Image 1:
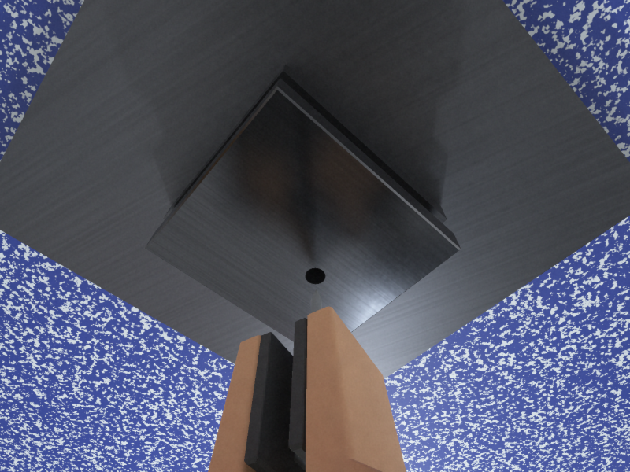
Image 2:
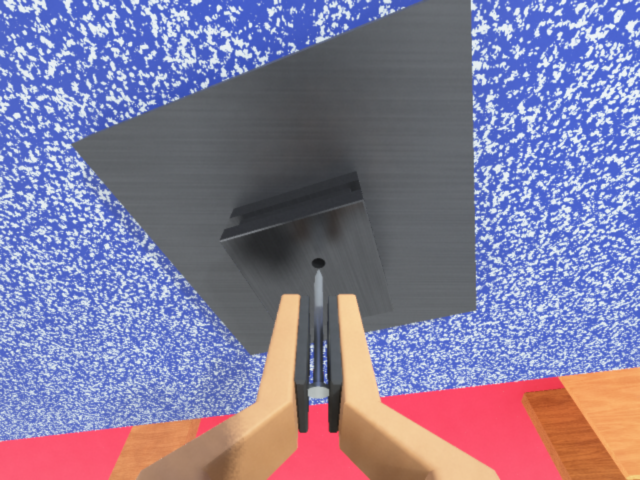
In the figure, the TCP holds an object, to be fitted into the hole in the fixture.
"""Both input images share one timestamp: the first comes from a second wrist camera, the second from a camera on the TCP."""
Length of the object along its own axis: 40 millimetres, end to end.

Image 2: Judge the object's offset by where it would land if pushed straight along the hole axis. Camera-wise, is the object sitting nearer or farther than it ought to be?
nearer
